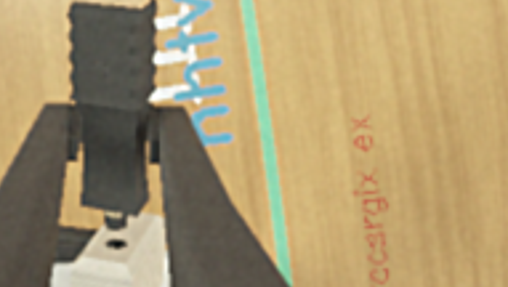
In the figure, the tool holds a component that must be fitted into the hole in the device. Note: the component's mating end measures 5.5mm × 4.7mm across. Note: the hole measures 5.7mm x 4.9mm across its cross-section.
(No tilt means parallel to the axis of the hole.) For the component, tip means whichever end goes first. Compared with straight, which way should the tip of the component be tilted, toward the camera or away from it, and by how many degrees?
Toward the camera, 6°
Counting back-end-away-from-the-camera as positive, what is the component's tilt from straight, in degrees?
-6 degrees
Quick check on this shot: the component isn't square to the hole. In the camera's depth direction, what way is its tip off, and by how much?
Away from the camera, 6°
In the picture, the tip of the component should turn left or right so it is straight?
left
